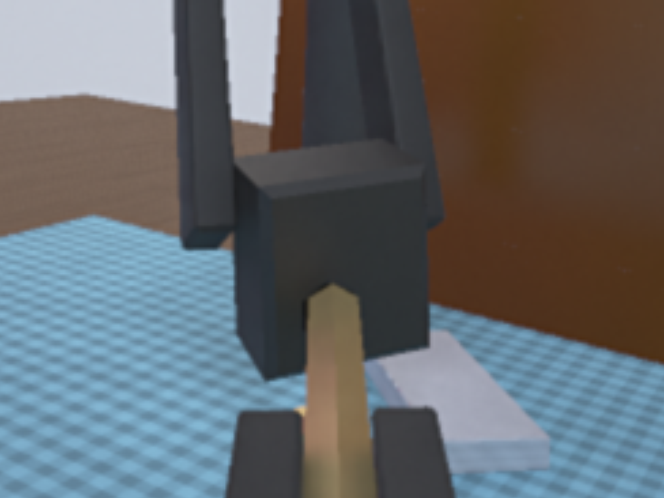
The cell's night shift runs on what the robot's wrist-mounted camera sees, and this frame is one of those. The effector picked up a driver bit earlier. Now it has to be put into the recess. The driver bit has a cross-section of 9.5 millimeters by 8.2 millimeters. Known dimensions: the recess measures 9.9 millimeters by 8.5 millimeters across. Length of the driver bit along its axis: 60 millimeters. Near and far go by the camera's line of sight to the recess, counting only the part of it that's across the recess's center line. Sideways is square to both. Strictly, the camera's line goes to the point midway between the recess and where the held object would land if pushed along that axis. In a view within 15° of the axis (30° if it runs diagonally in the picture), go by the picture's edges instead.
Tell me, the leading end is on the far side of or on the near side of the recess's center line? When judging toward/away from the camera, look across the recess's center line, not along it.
near side
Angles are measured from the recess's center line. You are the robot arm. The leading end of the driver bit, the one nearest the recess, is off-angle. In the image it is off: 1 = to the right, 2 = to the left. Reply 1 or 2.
1
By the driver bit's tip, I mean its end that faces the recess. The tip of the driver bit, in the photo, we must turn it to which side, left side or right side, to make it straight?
left
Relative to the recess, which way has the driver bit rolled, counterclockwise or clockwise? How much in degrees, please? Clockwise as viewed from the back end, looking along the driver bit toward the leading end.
0°
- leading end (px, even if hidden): (333, 310)
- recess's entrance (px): (328, 312)
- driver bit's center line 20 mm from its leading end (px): (335, 370)
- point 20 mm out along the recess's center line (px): (375, 367)
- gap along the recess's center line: 2.6 mm
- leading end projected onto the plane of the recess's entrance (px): (328, 304)
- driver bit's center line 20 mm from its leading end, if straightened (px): (382, 365)
